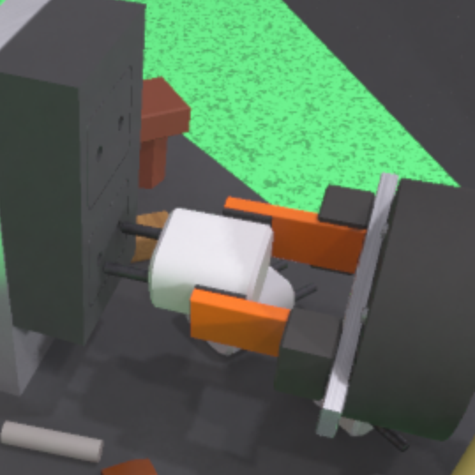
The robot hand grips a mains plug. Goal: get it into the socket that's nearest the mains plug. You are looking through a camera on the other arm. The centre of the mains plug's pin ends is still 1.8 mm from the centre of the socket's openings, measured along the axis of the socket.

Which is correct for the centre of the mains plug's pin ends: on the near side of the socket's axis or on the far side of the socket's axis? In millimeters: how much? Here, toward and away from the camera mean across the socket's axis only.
Unclear from this view: somewhere between 1.0 mm to the near side and 9.0 mm to the far side. A closer look or another angle would help.
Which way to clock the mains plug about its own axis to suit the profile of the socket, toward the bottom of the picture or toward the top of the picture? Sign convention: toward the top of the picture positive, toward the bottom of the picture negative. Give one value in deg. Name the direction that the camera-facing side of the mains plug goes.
13
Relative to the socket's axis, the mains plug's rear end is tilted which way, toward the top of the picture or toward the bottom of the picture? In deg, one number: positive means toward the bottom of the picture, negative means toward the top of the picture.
-2
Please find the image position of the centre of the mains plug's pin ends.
[113, 246]
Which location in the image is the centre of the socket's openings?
[109, 243]
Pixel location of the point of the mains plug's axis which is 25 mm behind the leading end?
[181, 260]
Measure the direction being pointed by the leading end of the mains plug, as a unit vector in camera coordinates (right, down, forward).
[-0.94, -0.24, 0.25]
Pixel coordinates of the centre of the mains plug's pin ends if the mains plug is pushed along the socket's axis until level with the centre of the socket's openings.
[109, 245]
